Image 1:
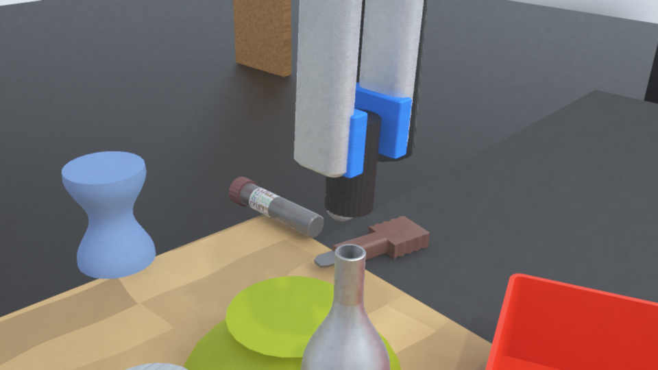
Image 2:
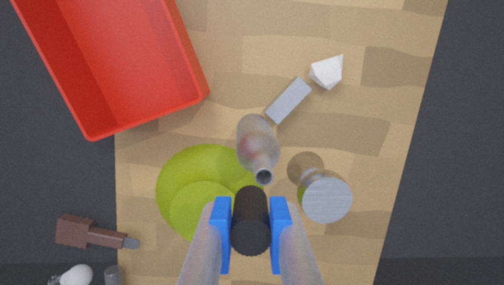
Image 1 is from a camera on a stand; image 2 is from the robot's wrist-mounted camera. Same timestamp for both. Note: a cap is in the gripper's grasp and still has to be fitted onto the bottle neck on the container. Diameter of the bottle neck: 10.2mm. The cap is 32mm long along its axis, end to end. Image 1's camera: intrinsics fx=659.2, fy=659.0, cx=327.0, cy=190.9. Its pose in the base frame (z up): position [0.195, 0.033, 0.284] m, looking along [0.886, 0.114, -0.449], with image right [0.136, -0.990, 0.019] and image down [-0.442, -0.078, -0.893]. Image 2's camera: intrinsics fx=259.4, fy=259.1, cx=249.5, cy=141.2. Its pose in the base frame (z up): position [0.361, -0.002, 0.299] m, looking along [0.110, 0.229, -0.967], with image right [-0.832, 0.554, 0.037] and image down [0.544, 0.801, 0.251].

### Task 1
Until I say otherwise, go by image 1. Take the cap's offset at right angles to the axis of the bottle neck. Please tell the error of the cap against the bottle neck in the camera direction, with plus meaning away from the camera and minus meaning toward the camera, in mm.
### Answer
+10.8 mm
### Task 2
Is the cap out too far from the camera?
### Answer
Yes
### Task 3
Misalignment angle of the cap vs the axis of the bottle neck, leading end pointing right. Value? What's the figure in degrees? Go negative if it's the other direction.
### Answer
-2
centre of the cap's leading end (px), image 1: (348, 206)
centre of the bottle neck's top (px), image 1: (350, 251)
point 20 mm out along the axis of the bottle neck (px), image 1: (352, 197)
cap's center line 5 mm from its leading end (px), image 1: (349, 192)
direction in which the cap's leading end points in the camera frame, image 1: [-0.05, 0.90, 0.43]
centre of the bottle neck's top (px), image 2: (264, 177)
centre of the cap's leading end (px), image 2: (250, 200)
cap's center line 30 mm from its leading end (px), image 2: (250, 235)
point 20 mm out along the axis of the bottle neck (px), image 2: (268, 193)
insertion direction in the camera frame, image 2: [-0.04, -0.25, 0.97]
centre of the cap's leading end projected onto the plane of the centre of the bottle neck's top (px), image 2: (249, 190)
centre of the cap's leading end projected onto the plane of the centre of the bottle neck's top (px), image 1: (347, 235)
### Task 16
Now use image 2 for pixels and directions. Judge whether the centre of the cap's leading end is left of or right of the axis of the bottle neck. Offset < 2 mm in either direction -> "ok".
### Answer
left
